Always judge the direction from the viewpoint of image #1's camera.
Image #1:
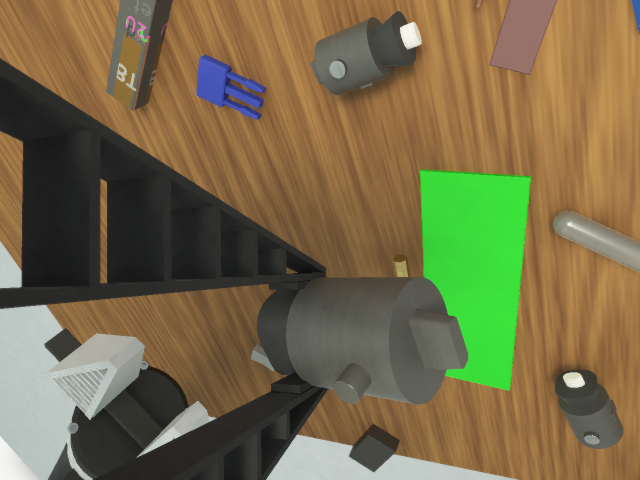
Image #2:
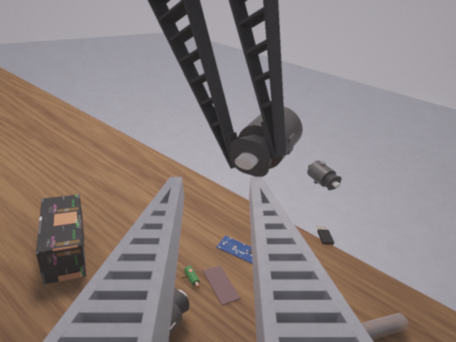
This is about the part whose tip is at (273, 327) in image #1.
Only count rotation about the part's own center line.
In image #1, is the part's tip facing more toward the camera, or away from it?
Away
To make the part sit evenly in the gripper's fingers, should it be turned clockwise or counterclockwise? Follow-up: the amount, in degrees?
Clockwise, 30°
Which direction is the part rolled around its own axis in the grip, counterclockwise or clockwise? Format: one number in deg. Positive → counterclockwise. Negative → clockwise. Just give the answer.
30
